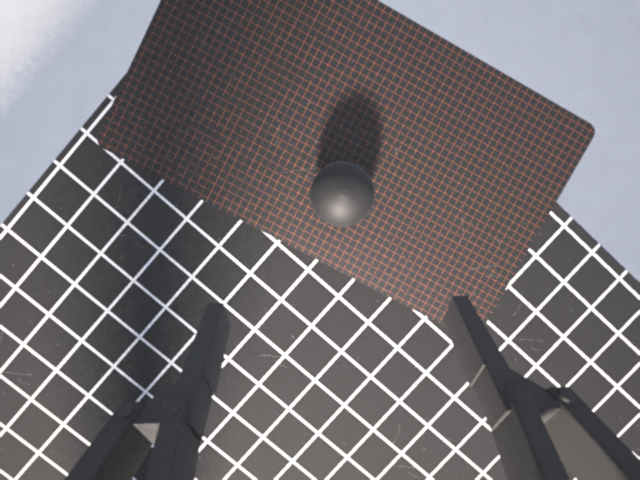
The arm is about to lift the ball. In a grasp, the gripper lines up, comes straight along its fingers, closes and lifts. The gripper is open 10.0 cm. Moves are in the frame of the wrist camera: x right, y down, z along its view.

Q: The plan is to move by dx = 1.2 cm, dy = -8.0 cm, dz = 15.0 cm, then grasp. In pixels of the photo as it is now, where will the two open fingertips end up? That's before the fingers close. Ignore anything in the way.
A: (287, 190) and (394, 188)

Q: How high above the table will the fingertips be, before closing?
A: 4.2 cm

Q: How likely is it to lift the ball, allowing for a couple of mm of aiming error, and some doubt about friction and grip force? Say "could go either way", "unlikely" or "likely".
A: likely

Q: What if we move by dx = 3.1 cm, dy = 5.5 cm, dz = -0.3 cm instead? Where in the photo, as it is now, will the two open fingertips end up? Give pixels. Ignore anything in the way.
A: (296, 442) and (520, 433)

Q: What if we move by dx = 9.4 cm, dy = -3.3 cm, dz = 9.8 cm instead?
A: (388, 240) and (516, 237)

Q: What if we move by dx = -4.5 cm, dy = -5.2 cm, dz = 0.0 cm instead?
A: (128, 199) and (349, 194)
